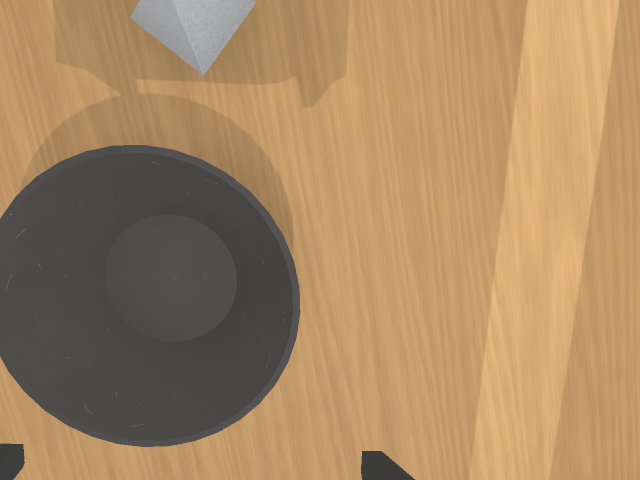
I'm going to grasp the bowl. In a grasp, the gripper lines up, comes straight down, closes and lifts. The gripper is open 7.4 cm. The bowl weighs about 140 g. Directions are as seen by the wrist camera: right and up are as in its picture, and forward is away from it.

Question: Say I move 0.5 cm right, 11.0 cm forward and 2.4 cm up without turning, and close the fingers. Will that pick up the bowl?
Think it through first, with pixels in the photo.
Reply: Open fingertips: [188, 289] and [352, 294]
Their height above the table: 5.8 cm
Way in: clear.
Between the pads: nothing. They close 0.8 cm short of it.
Answer: No
